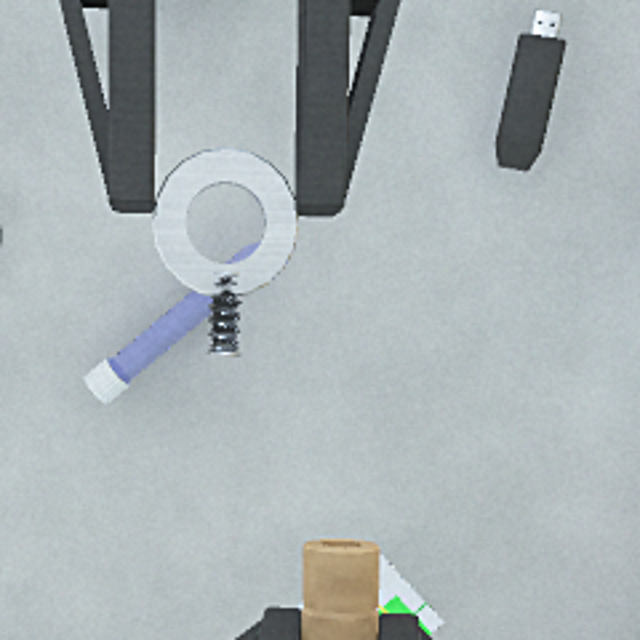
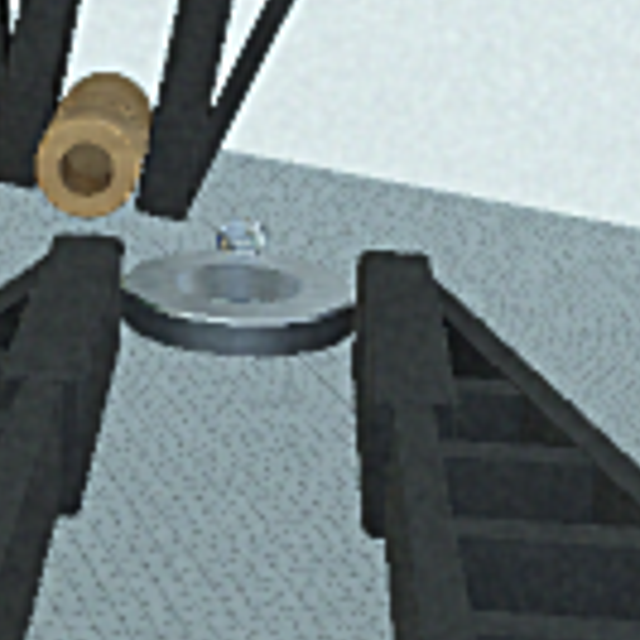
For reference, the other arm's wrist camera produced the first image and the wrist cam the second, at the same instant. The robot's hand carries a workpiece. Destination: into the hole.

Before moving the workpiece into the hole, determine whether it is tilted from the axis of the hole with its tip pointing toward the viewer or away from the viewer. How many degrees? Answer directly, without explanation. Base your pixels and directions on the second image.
0.7° away
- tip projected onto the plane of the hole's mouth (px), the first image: (221, 544)
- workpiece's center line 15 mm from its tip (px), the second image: (239, 291)
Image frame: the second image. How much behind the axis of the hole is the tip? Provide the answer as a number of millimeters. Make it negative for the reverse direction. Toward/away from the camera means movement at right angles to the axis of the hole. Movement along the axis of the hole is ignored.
-4.2
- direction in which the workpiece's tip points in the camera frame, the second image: [0.07, -0.19, 0.98]
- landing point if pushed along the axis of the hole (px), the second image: (250, 168)
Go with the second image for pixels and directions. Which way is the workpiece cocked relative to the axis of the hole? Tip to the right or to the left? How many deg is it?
0.1° left
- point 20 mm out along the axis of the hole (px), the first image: (345, 401)
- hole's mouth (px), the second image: (86, 169)
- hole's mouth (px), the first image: (341, 544)
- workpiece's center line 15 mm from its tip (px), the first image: (225, 242)
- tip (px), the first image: (224, 355)
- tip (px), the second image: (243, 242)
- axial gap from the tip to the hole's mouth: 26.1 mm
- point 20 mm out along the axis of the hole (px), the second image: (65, 223)
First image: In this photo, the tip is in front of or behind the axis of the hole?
in front
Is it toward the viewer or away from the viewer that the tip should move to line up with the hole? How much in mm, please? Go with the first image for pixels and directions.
2.6 mm away
